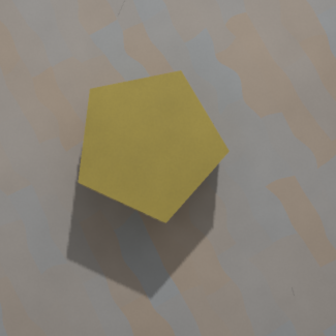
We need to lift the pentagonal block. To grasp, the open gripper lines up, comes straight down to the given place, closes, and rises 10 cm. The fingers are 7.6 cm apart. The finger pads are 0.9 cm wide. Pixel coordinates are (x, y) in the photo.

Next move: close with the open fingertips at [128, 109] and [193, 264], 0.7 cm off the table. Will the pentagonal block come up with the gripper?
No.
